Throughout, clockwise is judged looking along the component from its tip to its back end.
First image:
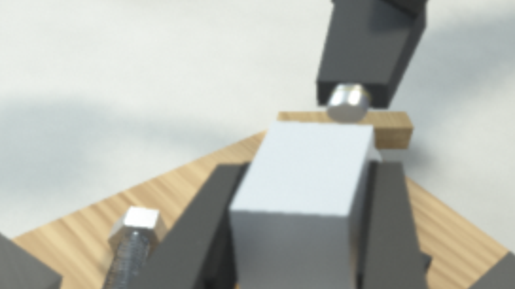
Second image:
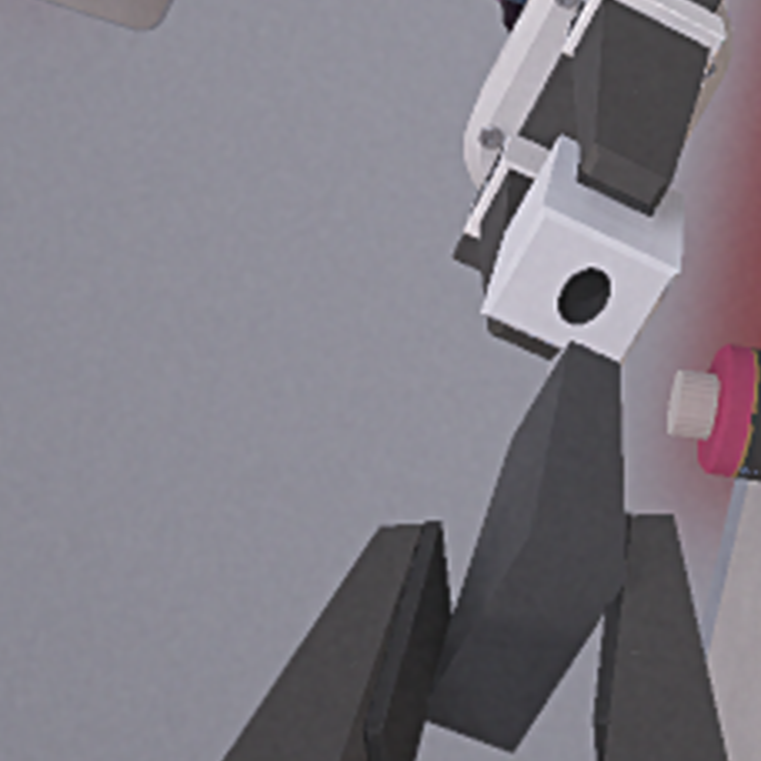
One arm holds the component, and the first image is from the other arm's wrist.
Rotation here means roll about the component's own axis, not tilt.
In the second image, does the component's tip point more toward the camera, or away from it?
away

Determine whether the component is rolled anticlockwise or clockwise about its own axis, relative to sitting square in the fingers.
anticlockwise
